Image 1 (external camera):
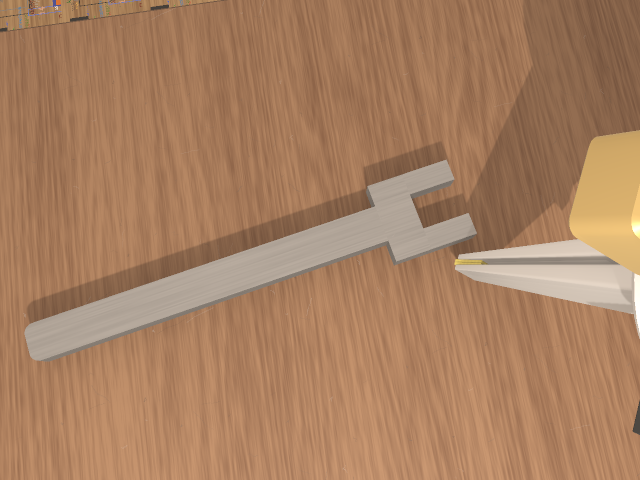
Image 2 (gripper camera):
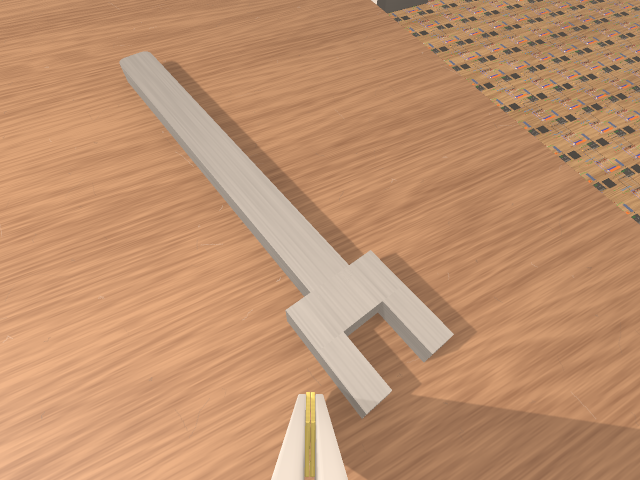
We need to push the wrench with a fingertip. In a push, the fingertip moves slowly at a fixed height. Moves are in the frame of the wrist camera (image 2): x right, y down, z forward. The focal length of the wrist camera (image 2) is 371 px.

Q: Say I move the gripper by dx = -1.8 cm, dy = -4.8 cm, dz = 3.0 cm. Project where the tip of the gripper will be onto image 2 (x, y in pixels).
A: (268, 264)

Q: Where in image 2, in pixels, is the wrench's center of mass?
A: (248, 191)

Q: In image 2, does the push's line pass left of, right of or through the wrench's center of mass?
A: Through it

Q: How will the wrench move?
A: It slides along with almost no turn.

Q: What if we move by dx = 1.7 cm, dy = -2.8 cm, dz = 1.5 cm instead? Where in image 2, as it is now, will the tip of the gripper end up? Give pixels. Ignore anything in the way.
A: (358, 319)

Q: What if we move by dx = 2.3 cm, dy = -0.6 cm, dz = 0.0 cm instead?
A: (381, 398)
